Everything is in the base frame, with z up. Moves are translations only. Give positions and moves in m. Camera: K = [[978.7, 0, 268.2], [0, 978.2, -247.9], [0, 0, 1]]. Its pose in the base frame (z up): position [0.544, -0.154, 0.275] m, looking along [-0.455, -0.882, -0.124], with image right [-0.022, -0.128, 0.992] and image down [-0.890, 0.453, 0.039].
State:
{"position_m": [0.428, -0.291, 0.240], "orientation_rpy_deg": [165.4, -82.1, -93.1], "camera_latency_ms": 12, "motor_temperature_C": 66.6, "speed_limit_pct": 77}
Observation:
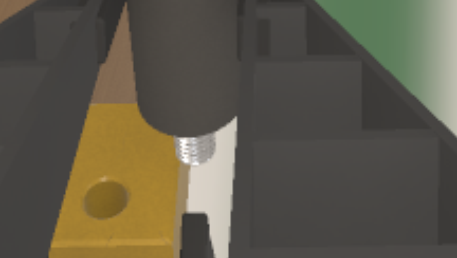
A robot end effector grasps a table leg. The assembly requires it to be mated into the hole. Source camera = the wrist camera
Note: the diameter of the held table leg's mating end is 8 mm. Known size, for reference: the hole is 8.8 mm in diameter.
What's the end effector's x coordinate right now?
0.428
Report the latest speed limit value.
77%
